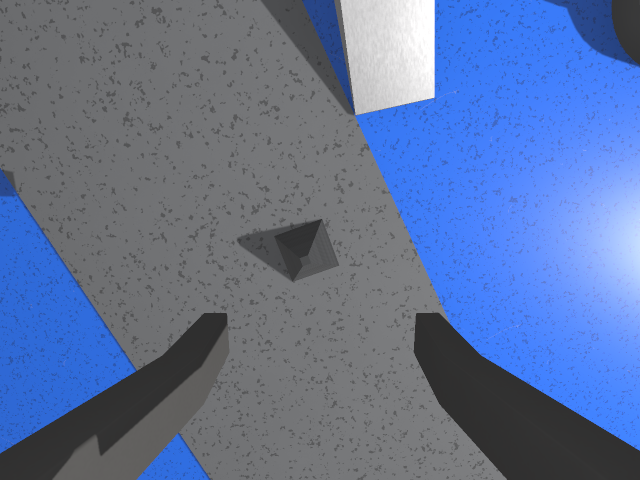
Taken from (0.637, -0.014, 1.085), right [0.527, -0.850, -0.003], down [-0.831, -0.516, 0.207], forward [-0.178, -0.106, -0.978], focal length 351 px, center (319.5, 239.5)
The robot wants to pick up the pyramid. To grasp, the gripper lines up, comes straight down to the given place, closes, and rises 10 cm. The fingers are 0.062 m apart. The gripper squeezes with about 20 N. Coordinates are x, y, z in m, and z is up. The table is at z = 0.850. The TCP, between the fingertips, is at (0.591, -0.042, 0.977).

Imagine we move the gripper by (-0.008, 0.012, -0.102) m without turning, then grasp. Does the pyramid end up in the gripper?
No

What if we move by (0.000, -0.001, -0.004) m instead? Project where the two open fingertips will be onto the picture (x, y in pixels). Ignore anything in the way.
(232, 329) and (413, 329)

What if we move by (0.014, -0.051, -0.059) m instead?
(360, 306) and (483, 306)

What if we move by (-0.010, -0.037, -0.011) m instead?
(308, 386) and (471, 386)

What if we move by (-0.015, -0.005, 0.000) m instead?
(219, 374) and (401, 374)

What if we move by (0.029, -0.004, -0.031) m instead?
(290, 245) and (443, 245)

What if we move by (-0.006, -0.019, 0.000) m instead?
(269, 374) and (451, 374)

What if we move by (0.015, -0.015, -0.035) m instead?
(297, 284) and (442, 284)

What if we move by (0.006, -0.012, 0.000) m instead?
(267, 336) and (454, 336)
